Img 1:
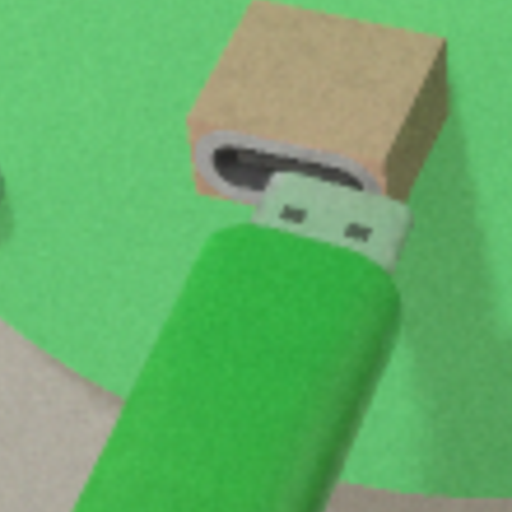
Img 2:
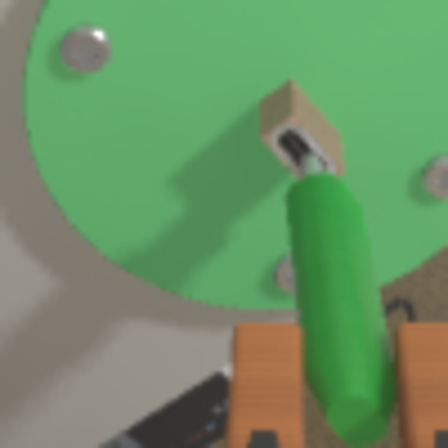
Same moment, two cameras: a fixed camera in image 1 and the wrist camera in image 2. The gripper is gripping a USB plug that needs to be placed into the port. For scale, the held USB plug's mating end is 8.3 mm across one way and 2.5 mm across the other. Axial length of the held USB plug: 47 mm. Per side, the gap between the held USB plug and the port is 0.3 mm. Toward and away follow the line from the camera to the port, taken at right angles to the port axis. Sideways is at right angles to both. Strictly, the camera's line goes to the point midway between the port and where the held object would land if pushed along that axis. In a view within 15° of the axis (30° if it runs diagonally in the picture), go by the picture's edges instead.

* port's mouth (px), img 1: (288, 177)
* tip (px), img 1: (343, 199)
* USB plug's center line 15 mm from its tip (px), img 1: (256, 390)
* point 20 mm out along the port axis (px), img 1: (154, 433)
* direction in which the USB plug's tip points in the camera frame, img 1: [0.24, -0.75, 0.62]
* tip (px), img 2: (319, 176)
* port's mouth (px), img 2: (303, 155)
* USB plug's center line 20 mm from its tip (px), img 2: (333, 266)
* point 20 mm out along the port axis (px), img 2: (309, 241)
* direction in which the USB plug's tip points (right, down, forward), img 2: [-0.06, -0.47, 0.88]
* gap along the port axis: 0.9 mm
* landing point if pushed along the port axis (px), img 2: (319, 172)
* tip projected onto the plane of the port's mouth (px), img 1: (348, 188)
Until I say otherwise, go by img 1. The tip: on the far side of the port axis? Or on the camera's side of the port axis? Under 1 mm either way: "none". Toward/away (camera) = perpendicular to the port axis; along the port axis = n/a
camera's side
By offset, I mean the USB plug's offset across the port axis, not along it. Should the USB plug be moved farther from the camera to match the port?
Yes
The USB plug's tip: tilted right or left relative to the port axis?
left
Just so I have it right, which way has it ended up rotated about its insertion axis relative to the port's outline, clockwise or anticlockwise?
Clockwise
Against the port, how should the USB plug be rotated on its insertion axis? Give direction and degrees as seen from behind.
Anticlockwise 6.0°
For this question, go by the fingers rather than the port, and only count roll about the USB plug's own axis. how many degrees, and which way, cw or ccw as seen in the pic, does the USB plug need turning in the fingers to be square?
31.5° cw
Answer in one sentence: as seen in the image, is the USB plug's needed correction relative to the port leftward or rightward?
Its needed correction is leftward.
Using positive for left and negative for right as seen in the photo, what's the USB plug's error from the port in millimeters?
-3.2 mm
